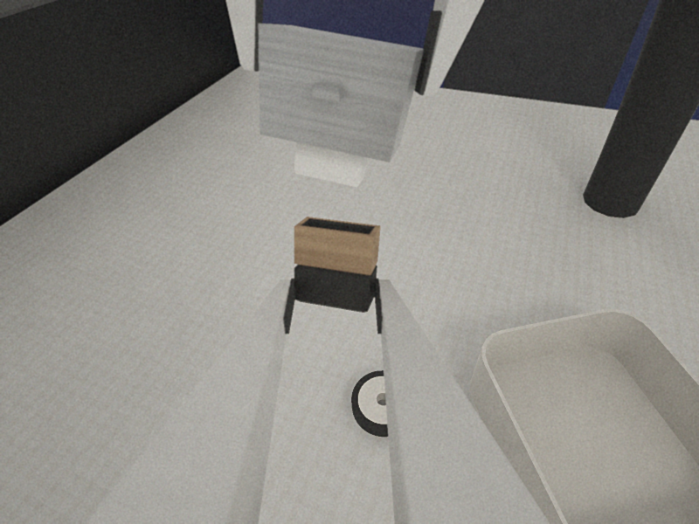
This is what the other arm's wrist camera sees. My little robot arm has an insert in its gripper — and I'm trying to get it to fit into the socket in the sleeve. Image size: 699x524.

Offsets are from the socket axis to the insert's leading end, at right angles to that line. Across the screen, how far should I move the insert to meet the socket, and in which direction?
3.0 mm to the right

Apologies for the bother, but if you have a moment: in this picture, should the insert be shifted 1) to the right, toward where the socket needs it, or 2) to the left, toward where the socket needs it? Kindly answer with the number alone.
1

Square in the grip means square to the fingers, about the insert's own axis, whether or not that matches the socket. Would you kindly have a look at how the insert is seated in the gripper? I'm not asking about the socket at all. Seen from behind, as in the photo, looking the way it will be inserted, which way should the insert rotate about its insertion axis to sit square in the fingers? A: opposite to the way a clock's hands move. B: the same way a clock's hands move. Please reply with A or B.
A

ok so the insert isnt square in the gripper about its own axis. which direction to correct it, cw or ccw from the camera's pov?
ccw

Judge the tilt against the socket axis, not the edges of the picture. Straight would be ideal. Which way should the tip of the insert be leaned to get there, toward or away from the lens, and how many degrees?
Toward the lens, 8.5°

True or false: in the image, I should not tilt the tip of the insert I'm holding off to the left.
True

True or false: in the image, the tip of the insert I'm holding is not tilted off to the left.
False
